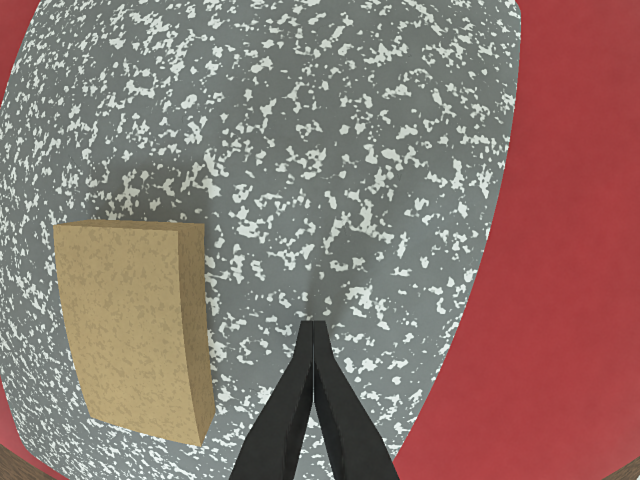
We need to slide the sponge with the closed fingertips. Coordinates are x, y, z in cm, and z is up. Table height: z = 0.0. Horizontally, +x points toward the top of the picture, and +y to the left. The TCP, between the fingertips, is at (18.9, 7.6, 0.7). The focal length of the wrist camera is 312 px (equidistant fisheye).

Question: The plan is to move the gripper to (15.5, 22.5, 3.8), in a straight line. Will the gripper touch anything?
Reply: Yes

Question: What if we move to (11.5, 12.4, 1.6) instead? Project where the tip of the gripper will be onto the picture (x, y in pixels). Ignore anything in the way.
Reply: (225, 460)
